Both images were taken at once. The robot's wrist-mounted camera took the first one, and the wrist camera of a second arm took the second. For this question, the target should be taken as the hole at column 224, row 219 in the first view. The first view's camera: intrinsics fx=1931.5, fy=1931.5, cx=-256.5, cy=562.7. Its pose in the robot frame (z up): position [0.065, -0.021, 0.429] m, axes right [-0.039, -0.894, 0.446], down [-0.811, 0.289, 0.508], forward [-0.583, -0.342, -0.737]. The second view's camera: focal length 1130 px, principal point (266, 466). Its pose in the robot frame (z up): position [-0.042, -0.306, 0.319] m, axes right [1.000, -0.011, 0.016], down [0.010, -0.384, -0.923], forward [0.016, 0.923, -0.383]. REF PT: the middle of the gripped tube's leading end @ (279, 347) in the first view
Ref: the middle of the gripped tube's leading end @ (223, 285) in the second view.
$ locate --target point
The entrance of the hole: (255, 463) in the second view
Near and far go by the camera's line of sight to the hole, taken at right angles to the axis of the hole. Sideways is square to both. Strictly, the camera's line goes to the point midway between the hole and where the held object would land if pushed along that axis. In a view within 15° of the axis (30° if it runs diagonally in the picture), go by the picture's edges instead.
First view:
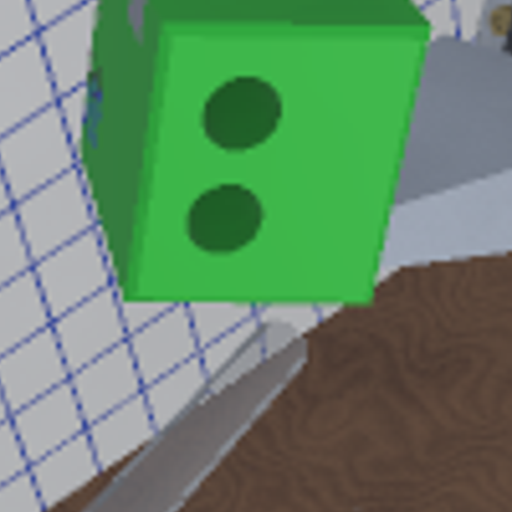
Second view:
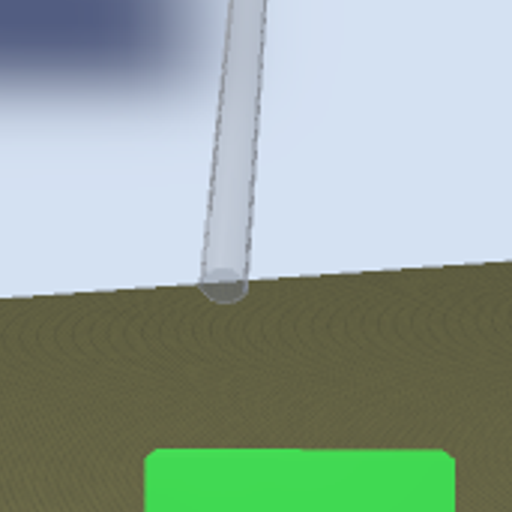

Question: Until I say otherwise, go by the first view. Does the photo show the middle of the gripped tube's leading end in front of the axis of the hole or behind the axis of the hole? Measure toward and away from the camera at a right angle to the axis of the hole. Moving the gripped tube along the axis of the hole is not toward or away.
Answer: behind

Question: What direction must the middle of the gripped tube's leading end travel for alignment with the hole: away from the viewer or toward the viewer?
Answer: toward

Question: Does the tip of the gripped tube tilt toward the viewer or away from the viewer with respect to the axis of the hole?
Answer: away

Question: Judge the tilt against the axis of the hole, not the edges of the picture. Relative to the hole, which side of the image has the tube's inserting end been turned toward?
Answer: Right

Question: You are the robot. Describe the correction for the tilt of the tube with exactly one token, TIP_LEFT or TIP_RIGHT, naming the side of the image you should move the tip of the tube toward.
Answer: TIP_LEFT
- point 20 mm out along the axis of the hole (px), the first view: (257, 297)
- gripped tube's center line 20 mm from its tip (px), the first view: (211, 422)
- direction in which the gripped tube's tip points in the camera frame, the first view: [0.55, -0.47, 0.69]
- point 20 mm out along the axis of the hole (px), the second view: (256, 316)
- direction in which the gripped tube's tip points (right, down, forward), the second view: [-0.04, 0.79, -0.61]
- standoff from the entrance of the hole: 23.7 mm
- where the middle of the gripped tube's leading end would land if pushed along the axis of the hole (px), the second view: (221, 462)
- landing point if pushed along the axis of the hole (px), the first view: (239, 252)
